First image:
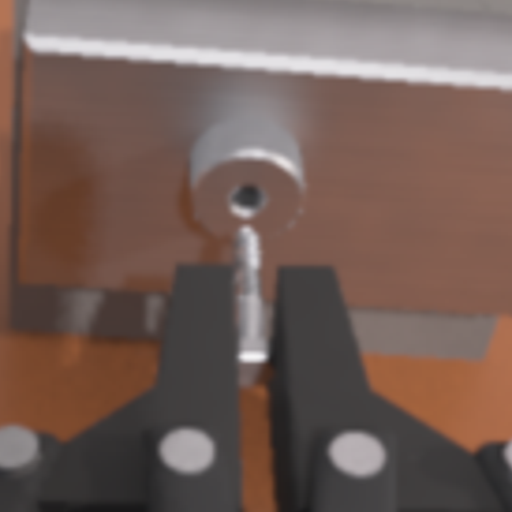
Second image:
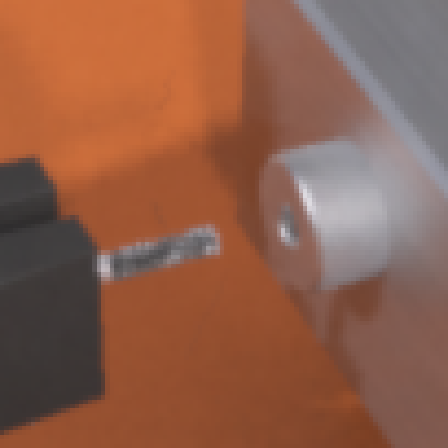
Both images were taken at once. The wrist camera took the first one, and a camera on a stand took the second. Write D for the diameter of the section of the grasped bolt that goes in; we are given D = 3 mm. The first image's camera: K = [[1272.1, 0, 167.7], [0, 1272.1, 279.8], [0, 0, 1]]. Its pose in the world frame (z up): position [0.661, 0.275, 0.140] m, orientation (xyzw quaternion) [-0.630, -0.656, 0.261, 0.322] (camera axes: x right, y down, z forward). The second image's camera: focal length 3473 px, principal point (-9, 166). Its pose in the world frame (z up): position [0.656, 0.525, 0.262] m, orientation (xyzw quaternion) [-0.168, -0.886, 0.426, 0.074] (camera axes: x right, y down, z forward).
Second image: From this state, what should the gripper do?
It's lined up and straight, so slide it straight in.
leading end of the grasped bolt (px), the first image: (245, 238)
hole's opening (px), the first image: (247, 199)
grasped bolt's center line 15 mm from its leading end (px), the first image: (250, 328)
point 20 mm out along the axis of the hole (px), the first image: (256, 311)
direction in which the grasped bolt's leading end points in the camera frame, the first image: [0.01, -0.67, 0.74]
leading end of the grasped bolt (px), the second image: (213, 239)
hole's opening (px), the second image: (287, 225)
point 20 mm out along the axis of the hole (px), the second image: (96, 275)
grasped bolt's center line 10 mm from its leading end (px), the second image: (117, 265)
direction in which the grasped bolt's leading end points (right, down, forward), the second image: [0.94, -0.24, 0.26]
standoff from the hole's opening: 8 mm
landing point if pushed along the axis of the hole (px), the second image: (284, 220)
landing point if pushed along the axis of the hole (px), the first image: (242, 199)
